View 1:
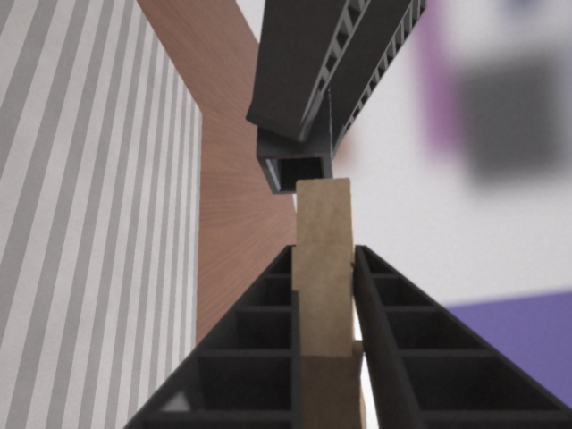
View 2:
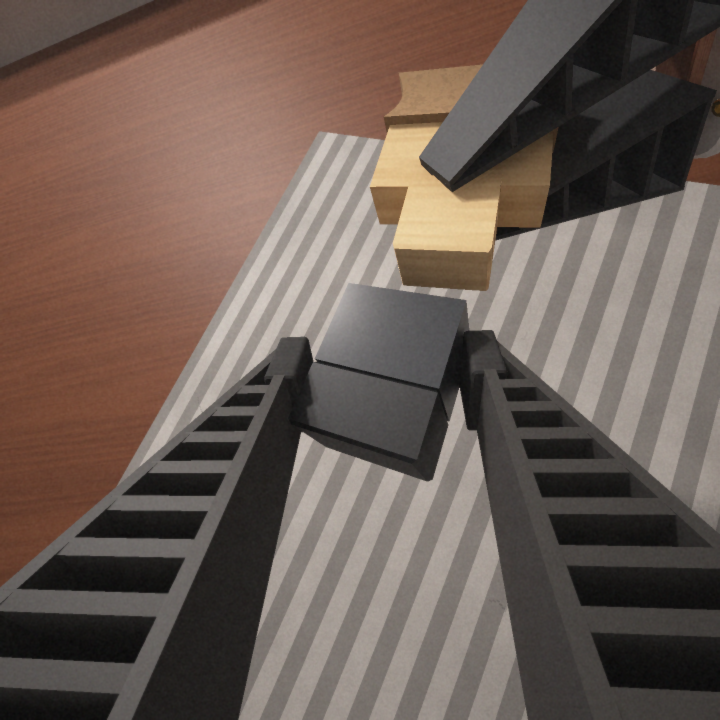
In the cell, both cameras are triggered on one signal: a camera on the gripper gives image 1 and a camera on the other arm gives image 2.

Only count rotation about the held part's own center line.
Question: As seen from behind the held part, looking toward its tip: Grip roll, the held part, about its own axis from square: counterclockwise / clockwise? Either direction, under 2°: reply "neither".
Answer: counterclockwise
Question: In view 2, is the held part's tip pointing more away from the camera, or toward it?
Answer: toward
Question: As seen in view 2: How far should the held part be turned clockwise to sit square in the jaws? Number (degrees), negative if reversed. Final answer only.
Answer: -10
